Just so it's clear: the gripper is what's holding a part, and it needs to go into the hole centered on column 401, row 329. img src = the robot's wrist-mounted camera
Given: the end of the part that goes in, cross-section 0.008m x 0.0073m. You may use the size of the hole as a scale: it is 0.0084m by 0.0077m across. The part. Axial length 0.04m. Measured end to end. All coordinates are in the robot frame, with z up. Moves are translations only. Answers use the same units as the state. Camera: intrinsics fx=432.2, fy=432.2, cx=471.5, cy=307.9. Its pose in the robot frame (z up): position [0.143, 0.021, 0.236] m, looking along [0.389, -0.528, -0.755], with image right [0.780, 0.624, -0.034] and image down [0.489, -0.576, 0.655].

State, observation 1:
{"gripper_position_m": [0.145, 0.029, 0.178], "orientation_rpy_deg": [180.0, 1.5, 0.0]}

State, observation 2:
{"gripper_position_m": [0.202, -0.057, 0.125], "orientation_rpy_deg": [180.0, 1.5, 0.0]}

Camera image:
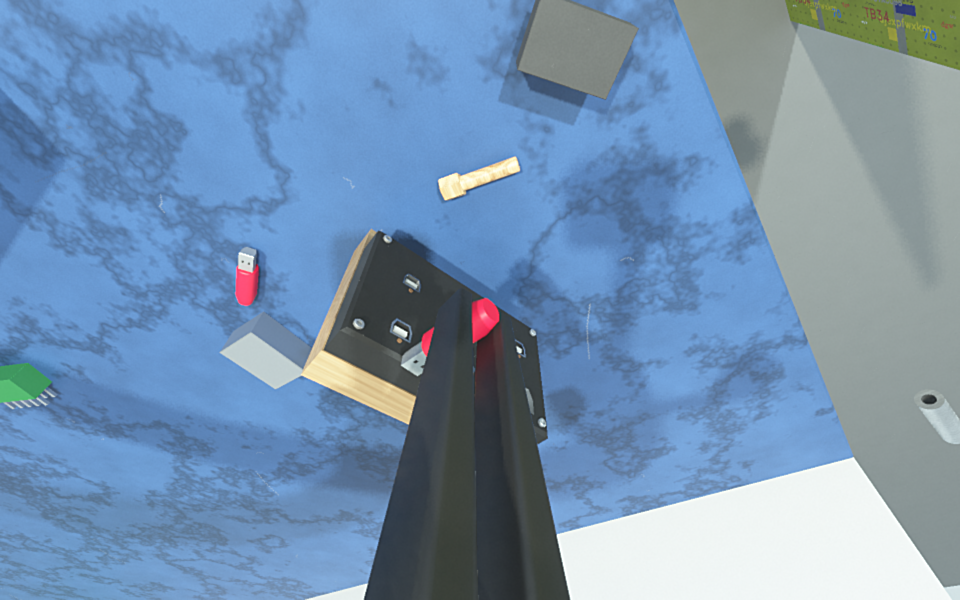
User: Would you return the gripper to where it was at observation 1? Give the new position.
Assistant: [0.145, 0.029, 0.178]

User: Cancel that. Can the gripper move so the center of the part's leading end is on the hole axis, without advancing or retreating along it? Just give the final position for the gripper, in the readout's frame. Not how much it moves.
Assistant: [0.201, -0.057, 0.099]

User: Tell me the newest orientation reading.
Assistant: [180.0, 1.5, 0.0]

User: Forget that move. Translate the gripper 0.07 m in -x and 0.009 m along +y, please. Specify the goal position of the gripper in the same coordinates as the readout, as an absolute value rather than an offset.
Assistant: [0.132, -0.048, 0.125]
